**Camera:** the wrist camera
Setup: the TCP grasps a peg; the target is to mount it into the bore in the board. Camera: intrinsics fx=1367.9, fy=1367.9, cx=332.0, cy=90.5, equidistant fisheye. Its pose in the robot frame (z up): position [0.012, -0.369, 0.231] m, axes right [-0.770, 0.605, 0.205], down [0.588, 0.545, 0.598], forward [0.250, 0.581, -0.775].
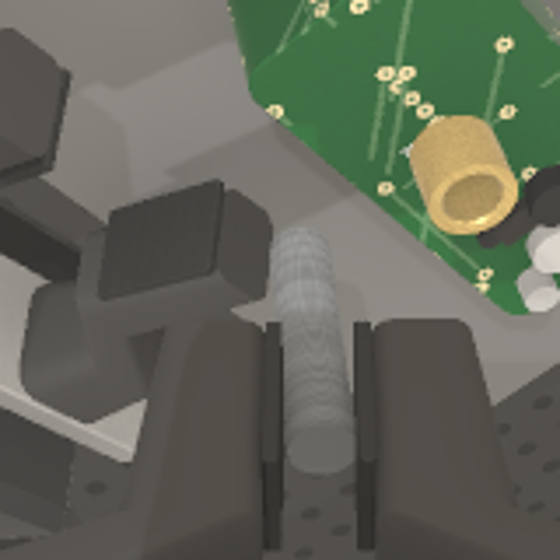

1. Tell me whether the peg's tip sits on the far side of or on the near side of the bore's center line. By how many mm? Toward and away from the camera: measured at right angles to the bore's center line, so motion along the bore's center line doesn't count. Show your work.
Leading end at (300, 252), bore at (473, 200)
Gap along the axis ≈ 6.6 mm
Pushed straight in, it lands at (288, 210)
Its miss has a component of 51.5 px to the near side
Scale that way ≈ 6.43 px/mm
Offset = 51.5 / 6.43 = 8.0 mm
Final answer: Near side, 8.0 mm
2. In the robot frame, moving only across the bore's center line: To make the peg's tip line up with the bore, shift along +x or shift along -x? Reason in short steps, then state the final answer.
Move right ≈ 19.8 mm, along [-0.92, 0.39, 0.00]
Move to the far side ≈ 8.0 mm, along [0.39, 0.92, 0.00]
x: 19.8 × -0.92 + 8.0 × 0.39 = -15.1 mm
Final answer: -x
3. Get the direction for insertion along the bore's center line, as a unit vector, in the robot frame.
[0.00, 0.00, -1.00]
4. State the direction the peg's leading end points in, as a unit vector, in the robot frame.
[-0.02, 0.16, -0.99]
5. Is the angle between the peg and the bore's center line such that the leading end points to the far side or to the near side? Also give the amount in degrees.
Far side, 8°
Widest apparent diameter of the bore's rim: 63 px
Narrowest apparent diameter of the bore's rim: 44 px
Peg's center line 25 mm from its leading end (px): (319, 418)
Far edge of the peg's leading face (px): (308, 274)
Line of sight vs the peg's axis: 38°
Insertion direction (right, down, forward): [-0.21, -0.60, 0.77]
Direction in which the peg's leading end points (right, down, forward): [-0.09, -0.51, 0.85]
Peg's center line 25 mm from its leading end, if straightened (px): (350, 435)
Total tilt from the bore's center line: 9°
